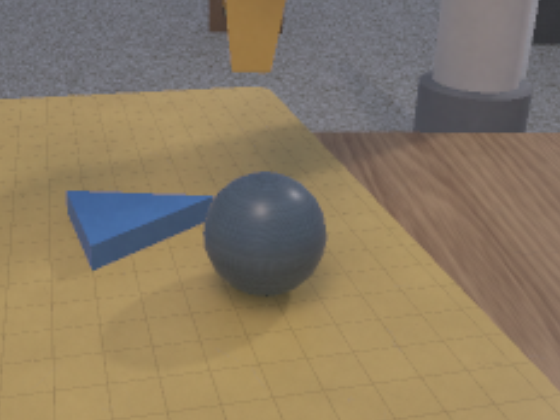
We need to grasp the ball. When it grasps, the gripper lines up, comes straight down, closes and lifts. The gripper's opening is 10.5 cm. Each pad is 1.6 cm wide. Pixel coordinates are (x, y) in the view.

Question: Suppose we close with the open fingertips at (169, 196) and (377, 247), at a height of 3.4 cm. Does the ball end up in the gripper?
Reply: Yes.
